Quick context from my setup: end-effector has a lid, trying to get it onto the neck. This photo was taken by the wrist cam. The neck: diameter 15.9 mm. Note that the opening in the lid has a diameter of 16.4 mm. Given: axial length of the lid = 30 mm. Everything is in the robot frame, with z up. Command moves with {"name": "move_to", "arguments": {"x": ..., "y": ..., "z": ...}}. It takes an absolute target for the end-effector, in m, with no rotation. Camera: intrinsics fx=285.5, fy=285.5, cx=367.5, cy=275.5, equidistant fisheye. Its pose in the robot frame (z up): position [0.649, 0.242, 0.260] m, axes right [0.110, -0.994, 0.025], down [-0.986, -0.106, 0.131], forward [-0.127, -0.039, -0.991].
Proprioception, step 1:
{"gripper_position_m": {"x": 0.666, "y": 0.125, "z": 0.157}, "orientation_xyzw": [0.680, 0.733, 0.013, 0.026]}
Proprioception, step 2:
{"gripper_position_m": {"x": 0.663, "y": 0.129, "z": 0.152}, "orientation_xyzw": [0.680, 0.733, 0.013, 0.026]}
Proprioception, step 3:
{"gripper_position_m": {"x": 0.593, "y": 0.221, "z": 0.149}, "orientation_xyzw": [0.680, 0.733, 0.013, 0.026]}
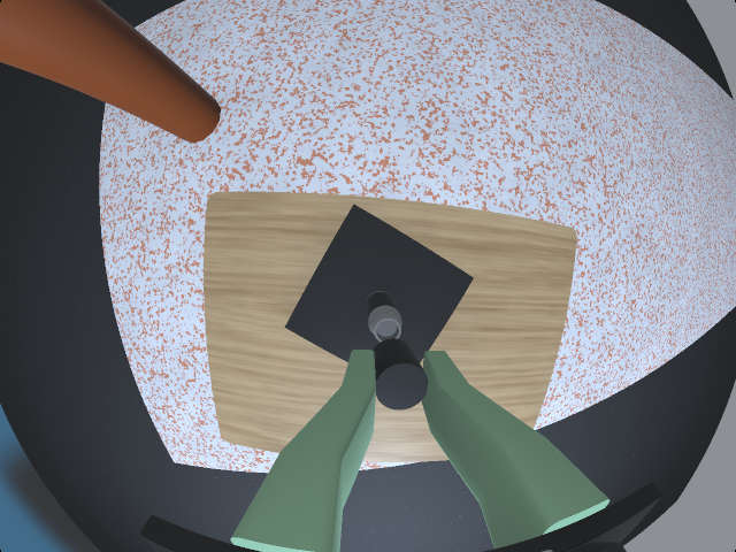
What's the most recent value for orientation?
[0.680, 0.733, 0.013, 0.026]
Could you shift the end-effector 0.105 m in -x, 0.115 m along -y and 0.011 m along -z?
{"name": "move_to", "arguments": {"x": 0.488, "y": 0.106, "z": 0.138}}
